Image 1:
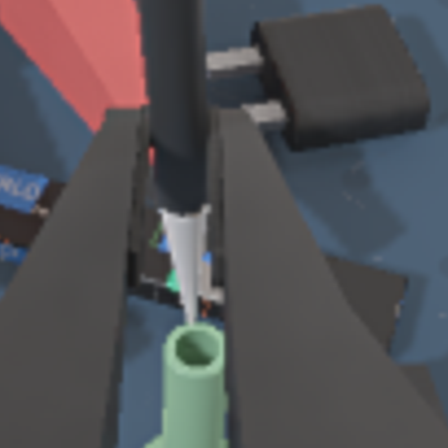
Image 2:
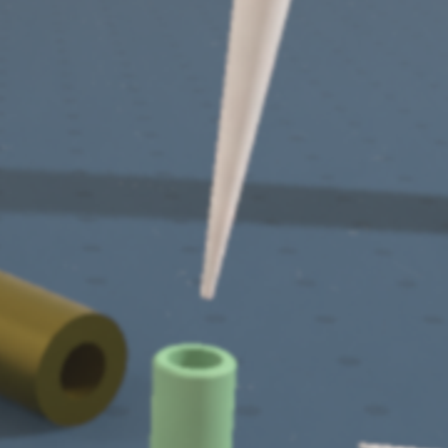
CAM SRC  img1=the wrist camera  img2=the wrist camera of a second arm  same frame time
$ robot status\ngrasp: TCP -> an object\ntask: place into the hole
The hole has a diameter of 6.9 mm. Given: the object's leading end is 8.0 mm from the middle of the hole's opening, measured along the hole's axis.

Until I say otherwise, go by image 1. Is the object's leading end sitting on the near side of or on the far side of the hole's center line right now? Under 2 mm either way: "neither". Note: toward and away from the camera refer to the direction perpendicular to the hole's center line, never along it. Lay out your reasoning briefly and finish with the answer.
Image 1: tip at (191, 319), hole at (197, 348)
Image 2: tip at (206, 296), hole at (194, 358)
Let g be the gap along the axis, d the offset away from image 1's camera, and s the offset to the right in image 1
s ≈ -1.0 mm
In image 1 it looks 4.1 mm out along the axis: 0.55 g + 0.83 d = 4.1
In image 2 it looks 7.3 mm out along the axis: 0.93 g - 0.31 d + 0.2 s = 7.3
Solving: g = 8.0 mm, d = -0.3 mm
Answer: neither
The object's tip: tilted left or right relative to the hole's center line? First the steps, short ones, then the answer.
Tip at (191, 319)
50 mm back along its center line: (179, 140)
If it were straight, that would be at (201, 82)
The difference has a component of 18.7 px left
At about 8.46 px/mm, that's 18.7 / 8.46 = 2.2 mm
Its rear end leans asin(2.2 / 50) = 3° that way, so its tip points right
Answer: right
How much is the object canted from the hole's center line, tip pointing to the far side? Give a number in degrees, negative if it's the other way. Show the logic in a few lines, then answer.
Tip at (191, 319)
50 mm back along its center line: (179, 140)
If it were straight, that would be at (201, 82)
The difference has a component of 54.2 px to the near side
At about 6.05 px/mm, that's 54.2 / 6.05 = 9.0 mm
Its rear end leans asin(9.0 / 50) = 10° that way, so its tip points to the far side
Answer: +10
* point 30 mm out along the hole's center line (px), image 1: (203, 225)
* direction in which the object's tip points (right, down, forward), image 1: [0.01, 0.58, 0.82]
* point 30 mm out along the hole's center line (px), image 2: (206, 105)
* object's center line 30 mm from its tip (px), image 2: (255, 33)
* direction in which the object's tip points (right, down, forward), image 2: [-0.19, 0.93, 0.32]
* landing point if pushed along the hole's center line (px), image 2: (203, 359)
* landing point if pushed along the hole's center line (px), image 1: (190, 350)
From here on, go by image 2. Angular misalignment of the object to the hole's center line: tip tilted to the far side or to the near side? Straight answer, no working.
near side
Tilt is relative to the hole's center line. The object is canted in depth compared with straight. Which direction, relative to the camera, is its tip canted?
Toward the camera
